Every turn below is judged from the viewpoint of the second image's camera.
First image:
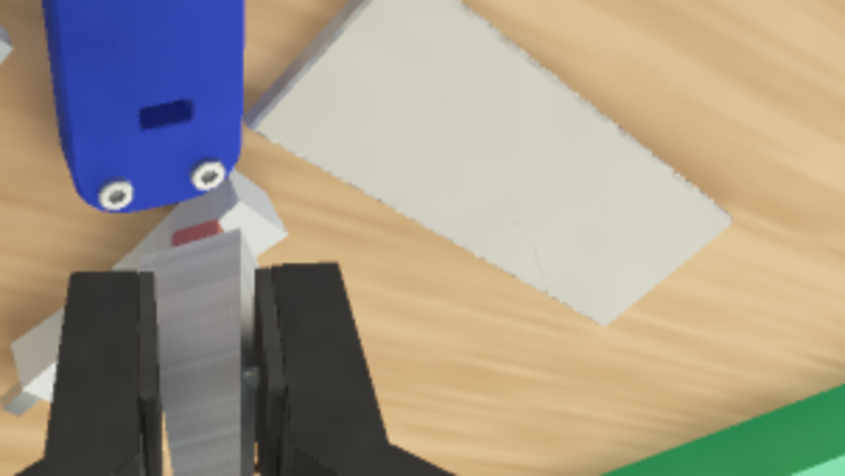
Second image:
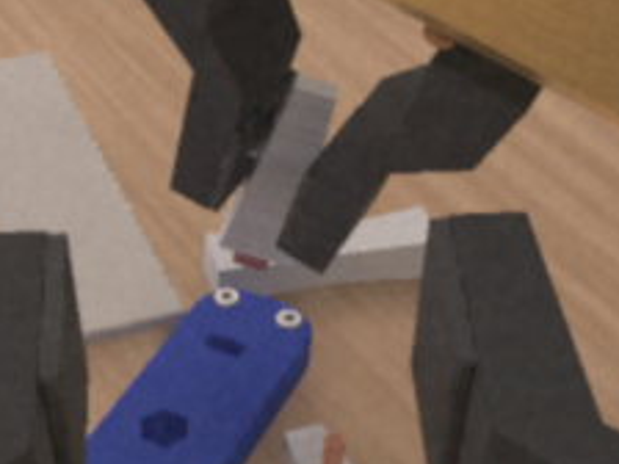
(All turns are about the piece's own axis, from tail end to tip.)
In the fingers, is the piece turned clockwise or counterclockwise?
Counterclockwise
